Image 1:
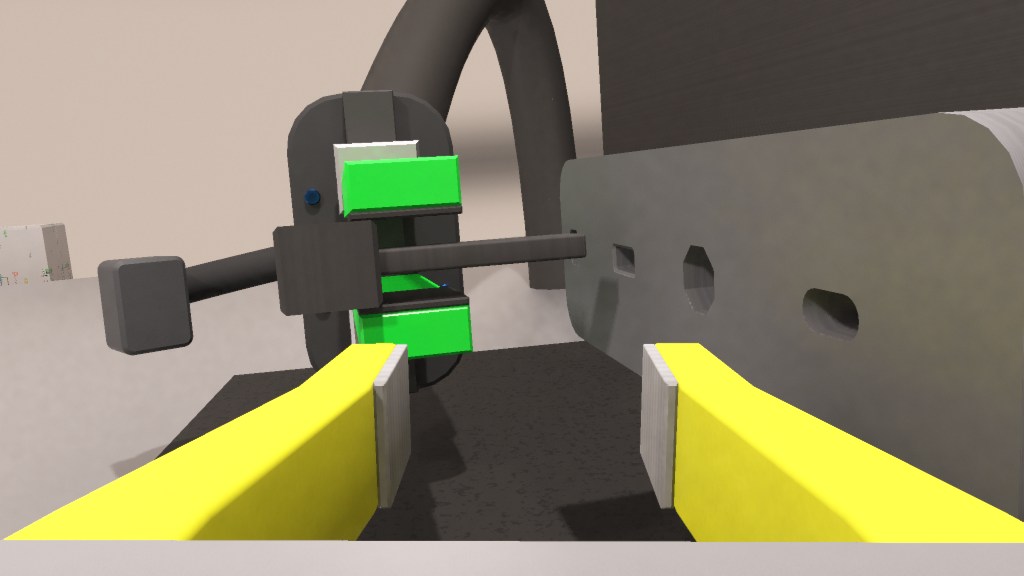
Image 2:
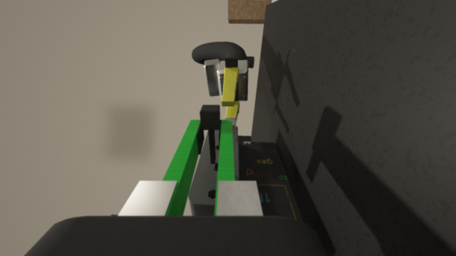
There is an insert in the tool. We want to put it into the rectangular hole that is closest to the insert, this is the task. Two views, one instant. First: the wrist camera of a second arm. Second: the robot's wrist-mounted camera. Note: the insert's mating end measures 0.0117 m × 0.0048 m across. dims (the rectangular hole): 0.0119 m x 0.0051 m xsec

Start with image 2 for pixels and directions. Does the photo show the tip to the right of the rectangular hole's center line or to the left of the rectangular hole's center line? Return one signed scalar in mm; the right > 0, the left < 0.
-4.1
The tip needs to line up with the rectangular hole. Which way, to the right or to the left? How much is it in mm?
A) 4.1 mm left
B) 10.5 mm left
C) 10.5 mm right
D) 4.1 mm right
D
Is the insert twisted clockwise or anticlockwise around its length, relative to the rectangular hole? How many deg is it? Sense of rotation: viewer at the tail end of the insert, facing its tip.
Anticlockwise, 2.6°
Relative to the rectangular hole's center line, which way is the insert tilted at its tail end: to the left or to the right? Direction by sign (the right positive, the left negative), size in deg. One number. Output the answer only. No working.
-0.5
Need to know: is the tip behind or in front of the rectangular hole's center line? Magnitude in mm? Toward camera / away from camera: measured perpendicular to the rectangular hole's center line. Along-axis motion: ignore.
In front, 0.4 mm
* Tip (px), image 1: [577, 244]
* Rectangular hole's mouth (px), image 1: [623, 260]
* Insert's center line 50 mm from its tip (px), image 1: [333, 265]
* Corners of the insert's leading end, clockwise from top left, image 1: [568, 233], [585, 233], [587, 257], [569, 255]
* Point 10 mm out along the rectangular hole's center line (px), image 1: [577, 264]
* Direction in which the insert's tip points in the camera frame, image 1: [0.97, -0.09, 0.22]
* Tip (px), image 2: [213, 160]
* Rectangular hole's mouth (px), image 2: [217, 166]
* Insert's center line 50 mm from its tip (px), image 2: [210, 118]
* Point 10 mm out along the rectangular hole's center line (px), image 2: [217, 159]
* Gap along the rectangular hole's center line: 9.5 mm
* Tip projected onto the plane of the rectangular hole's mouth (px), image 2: [213, 167]
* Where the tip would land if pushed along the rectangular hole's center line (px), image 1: [620, 240]
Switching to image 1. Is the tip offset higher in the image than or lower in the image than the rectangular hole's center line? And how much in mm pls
Higher, 4.1 mm
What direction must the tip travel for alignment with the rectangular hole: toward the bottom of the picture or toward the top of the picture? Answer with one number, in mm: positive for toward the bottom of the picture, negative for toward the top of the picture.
4.1
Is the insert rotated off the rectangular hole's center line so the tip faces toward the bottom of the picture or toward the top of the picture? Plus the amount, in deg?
Down, 0.5°
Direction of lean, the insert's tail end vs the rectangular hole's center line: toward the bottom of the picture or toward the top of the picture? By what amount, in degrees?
Up, 0.5°
